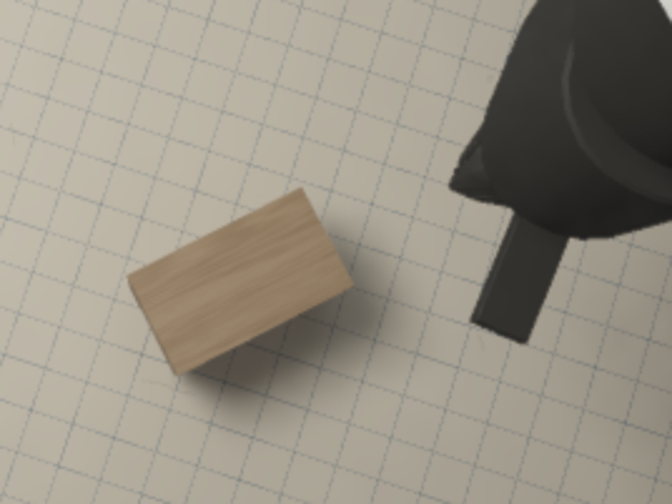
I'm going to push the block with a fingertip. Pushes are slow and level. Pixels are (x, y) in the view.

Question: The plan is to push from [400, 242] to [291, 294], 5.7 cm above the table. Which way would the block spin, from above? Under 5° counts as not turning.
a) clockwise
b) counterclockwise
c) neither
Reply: a
